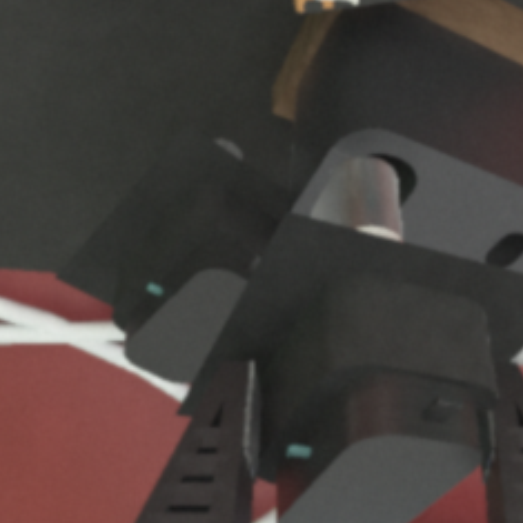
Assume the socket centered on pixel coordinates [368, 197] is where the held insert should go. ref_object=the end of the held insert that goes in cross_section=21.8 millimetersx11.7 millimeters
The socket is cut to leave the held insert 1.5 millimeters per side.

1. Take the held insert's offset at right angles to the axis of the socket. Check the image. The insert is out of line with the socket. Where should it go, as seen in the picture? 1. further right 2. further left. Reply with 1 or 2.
1

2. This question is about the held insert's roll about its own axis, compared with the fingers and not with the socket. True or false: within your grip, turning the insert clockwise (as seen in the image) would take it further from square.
True

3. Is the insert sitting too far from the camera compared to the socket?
No

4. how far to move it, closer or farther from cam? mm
farther, 12.6 mm

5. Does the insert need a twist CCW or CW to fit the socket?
It needs a 3° twist CW.

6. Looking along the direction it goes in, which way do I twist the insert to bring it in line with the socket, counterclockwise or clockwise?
Twist it 3° clockwise.

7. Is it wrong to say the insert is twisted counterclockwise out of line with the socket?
No

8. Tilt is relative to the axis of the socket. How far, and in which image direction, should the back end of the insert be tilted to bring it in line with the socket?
4° to the left

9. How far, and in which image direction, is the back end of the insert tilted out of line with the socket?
4° to the right

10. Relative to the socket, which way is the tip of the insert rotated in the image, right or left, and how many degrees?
Left, 4 degrees
